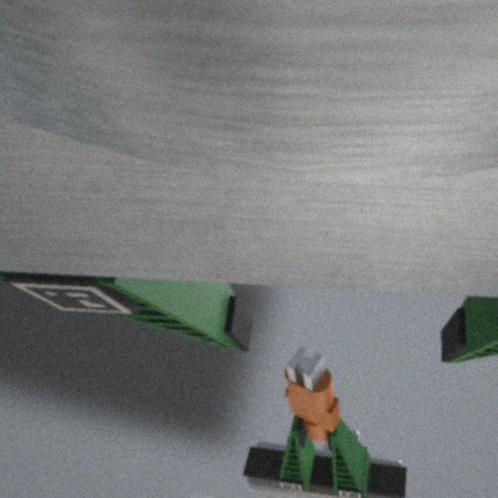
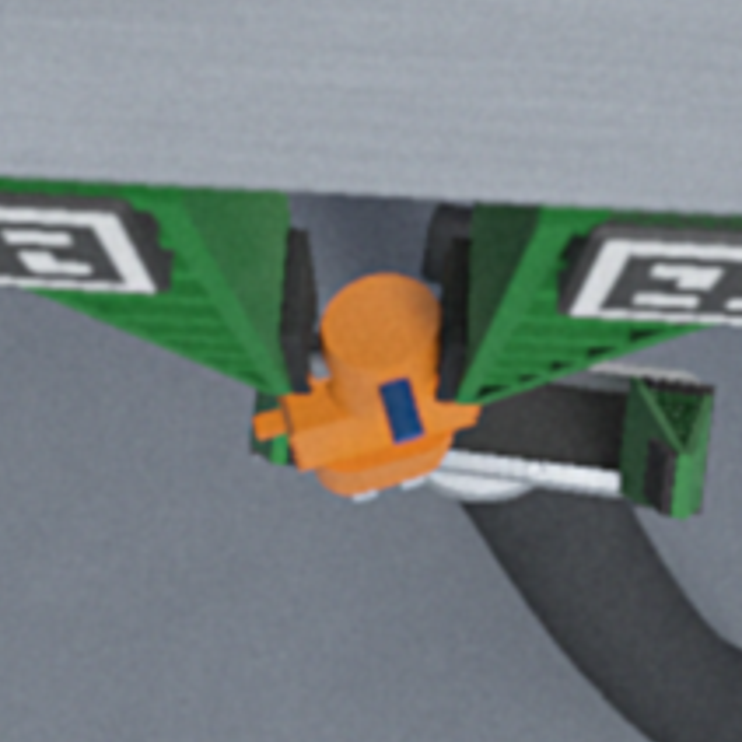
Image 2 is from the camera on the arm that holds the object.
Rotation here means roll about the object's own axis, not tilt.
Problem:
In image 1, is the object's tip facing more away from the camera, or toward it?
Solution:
toward
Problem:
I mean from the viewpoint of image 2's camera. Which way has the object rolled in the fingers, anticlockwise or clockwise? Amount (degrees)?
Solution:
anticlockwise, 18.8 deg
